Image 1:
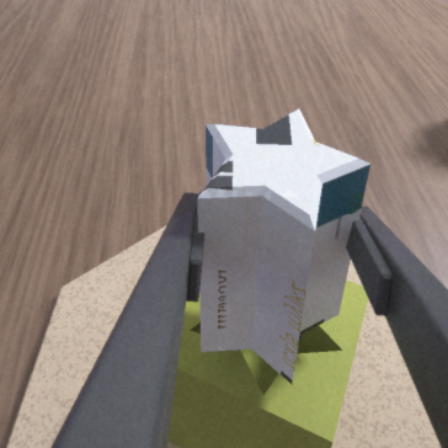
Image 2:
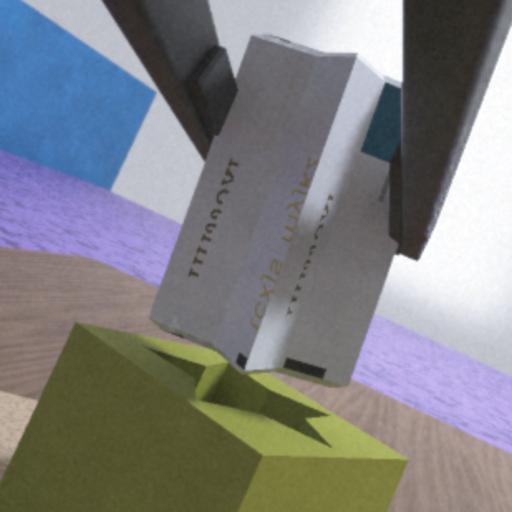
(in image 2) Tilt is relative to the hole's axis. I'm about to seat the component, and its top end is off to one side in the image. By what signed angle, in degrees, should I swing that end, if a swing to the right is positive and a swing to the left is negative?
4.3°

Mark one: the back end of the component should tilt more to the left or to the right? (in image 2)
right

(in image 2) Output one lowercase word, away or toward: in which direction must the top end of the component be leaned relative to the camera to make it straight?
away

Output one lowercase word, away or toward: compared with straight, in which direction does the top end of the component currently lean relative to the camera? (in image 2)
toward

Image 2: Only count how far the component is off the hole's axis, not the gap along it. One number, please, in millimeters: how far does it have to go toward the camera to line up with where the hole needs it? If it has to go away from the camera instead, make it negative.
-3 mm

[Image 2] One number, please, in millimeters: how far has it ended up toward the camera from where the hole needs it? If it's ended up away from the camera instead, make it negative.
+3 mm

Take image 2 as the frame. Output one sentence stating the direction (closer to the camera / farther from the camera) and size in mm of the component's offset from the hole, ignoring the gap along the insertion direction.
The component is 3 mm closer to the camera.

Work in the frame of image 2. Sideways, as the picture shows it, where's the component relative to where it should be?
Too far left

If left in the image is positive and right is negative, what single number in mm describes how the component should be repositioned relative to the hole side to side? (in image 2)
-2 mm

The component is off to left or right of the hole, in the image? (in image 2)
Left
